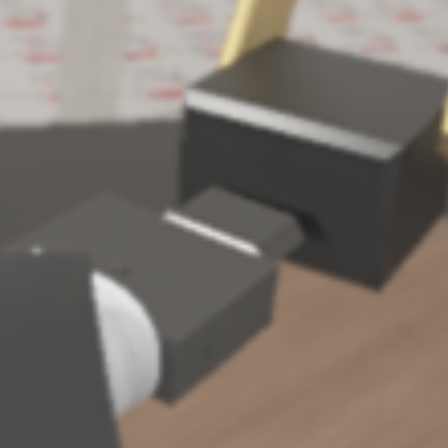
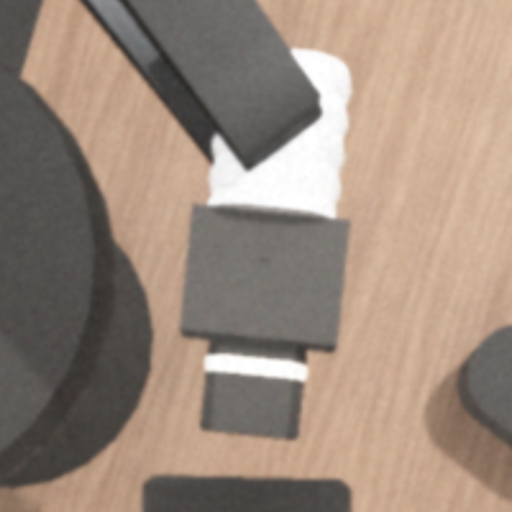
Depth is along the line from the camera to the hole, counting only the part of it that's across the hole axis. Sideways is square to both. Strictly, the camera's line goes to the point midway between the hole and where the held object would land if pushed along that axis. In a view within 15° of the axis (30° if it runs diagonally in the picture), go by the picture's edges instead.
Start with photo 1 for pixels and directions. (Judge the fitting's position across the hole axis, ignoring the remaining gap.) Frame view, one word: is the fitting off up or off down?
up
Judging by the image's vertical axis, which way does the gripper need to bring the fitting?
Down
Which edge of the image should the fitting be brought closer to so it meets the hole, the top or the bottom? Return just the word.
bottom
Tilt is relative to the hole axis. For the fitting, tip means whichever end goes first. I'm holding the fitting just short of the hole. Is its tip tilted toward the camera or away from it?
Toward the camera.
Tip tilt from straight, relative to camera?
4° toward the camera.
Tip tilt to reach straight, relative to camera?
4° away from the camera.
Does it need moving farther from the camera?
Yes.
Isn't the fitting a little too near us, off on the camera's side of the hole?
Yes
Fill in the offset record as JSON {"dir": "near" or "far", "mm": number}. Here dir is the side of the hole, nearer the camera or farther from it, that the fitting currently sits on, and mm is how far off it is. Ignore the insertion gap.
{"dir": "near", "mm": 3}
